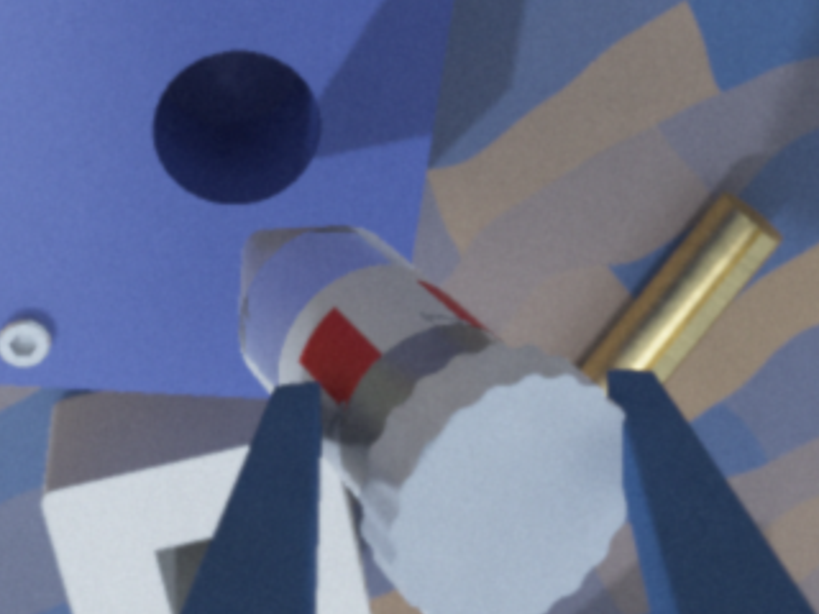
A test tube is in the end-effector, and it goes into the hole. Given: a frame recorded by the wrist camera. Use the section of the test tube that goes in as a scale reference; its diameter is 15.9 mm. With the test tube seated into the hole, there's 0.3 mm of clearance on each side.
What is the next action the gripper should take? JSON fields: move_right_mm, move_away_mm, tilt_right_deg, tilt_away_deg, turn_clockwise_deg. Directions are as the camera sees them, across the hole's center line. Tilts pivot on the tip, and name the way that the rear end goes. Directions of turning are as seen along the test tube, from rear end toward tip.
{"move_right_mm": -1.0, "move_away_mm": -7.8, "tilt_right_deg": -19, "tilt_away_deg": 1, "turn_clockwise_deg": 0}

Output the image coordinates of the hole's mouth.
(237, 128)

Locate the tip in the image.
(261, 248)

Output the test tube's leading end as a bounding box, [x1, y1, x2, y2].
[241, 228, 281, 268]

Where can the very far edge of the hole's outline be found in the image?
(246, 204)

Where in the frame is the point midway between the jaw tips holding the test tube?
(464, 398)

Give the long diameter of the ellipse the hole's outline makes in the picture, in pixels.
169 px

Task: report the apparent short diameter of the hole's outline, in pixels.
154 px

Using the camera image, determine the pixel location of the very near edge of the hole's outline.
(228, 50)

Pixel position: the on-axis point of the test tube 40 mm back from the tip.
(468, 455)

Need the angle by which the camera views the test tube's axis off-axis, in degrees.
32 degrees

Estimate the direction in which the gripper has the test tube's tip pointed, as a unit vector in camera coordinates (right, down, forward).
[-0.47, -0.24, 0.85]

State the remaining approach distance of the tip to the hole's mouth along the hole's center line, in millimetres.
10.7 mm

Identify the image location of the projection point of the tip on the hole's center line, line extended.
(242, 174)

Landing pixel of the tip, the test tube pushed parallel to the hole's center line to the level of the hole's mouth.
(255, 199)
